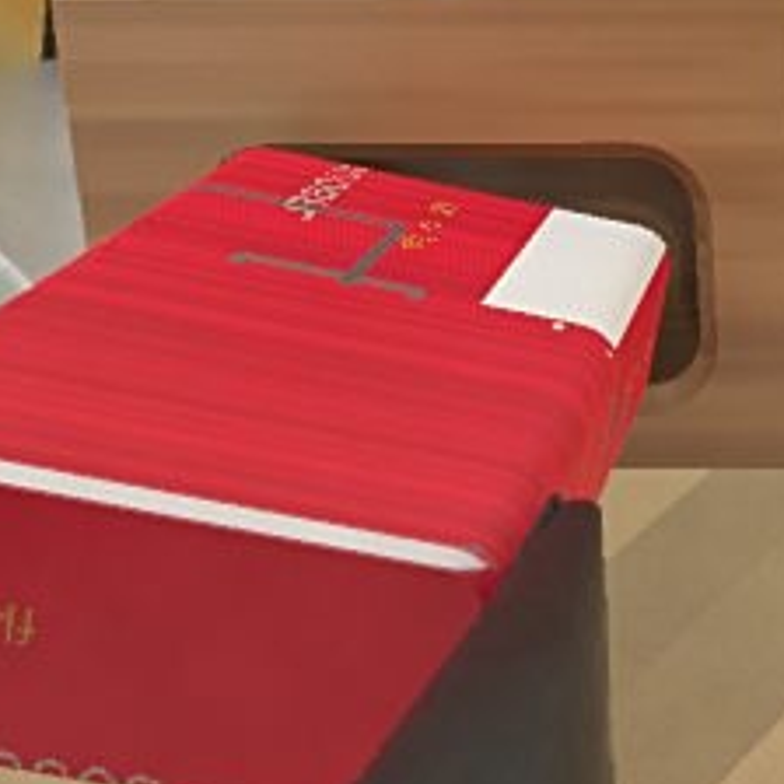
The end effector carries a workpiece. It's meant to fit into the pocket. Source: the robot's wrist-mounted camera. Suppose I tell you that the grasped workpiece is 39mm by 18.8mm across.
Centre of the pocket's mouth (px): (460, 282)
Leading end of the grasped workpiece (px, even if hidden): (442, 282)
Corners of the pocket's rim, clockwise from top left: (214, 166), (686, 163), (698, 395), (242, 396)
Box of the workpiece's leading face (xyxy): [219, 148, 666, 409]
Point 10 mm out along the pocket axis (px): (416, 327)
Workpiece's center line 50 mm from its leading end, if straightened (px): (96, 629)
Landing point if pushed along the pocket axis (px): (454, 270)

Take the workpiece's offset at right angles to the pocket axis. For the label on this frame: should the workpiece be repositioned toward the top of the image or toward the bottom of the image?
Bottom

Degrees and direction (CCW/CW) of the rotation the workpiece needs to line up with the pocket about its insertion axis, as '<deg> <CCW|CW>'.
14 CCW

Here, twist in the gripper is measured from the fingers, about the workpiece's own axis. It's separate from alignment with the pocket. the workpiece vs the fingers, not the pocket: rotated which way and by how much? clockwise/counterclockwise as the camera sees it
clockwise, 14°

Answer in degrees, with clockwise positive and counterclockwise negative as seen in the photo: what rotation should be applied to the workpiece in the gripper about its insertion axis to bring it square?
-14°

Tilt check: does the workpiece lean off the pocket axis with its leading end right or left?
Left

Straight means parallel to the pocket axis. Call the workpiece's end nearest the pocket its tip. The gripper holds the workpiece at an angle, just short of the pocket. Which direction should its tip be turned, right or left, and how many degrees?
Right, 2 degrees

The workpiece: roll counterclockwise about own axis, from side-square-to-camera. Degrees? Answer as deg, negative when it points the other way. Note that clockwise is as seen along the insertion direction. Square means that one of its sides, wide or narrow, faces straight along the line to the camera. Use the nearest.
+28
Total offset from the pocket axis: 1 mm
